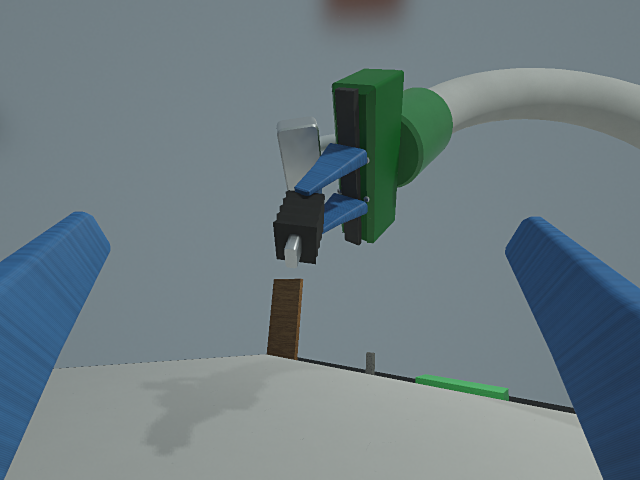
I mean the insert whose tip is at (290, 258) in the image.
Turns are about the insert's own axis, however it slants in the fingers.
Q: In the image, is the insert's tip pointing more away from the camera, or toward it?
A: Toward

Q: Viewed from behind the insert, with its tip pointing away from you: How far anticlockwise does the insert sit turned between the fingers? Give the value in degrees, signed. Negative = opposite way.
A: 8

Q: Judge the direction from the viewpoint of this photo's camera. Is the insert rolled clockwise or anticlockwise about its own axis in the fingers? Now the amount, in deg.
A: 8° clockwise

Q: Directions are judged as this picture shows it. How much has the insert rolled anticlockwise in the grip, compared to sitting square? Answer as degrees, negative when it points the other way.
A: -8

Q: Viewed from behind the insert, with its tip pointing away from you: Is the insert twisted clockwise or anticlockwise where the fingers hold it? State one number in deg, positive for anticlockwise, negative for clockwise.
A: 8
